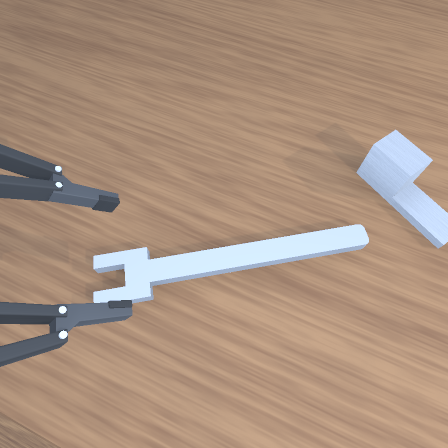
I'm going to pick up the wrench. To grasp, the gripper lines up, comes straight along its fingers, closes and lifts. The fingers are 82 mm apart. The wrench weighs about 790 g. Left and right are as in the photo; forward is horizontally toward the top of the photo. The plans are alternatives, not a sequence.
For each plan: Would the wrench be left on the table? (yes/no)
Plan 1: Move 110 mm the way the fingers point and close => no
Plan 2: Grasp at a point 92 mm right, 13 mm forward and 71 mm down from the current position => no
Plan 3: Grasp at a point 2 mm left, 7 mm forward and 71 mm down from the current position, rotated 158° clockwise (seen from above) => yes
